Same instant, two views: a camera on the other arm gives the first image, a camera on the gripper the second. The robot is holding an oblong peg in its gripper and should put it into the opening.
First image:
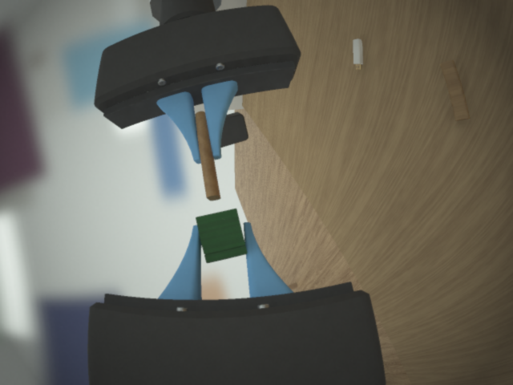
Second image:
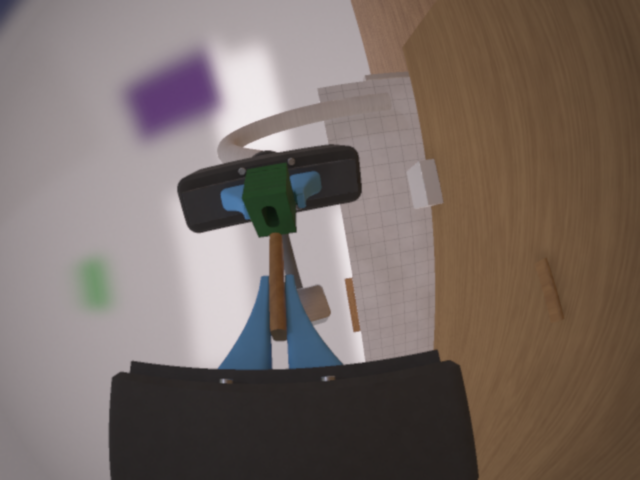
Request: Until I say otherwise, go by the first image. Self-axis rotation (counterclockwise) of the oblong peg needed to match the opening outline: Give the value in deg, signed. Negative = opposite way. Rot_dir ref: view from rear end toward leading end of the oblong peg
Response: 8
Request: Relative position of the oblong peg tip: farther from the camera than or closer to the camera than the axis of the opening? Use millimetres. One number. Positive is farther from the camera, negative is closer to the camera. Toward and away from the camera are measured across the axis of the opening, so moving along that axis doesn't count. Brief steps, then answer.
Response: The first image: leading end at [213, 198], opening at [216, 214]
The second image: leading end at [276, 242], opening at [270, 217]
Let g be the gap along the axis, d the offset away from the first image's camera, and s the offset to the right in the first image
s ≈ 0.5 mm
In the first image it looks 8.7 mm out along the axis: 1.0 g - 0.07 d = 8.7
In the second image it looks 12.7 mm out along the axis: 0.72 g - 0.67 d - 0.19 s = 12.7
Solving: g = 8.0 mm, d = -10.5 mm
Answer: -10.5
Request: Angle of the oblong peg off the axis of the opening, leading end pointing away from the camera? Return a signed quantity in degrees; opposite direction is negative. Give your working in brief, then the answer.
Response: Leading end at [213, 198]
30 mm back along its center line: [205, 146]
If it were straight, that would be at [203, 146]
The difference has a component of 0.8 px farther from the camera
At about 0.69 px/mm, that's 0.8 / 0.69 = 1.2 mm
Its rear end leans asin(1.2 / 30) = 2° that way, so its leading end points closer to the camera
Answer: -2
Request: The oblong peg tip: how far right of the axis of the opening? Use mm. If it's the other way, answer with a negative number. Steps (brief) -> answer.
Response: Leading end at [213, 198], opening at [216, 214]
Gap along the axis ≈ 7.9 mm
Pushed straight in, it lands at [217, 213]
Its miss has a component of 1.0 px right
Scale that way ≈ 1.82 px/mm
Offset = 1.0 / 1.82 = 0.5 mm
Answer: 0.5
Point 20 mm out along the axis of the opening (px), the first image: [209, 181]
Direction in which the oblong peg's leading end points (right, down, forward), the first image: [0.21, 0.96, -0.18]
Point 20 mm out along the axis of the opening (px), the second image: [269, 249]
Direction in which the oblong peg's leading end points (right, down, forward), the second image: [-0.12, -0.75, 0.65]
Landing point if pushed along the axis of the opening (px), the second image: [276, 230]
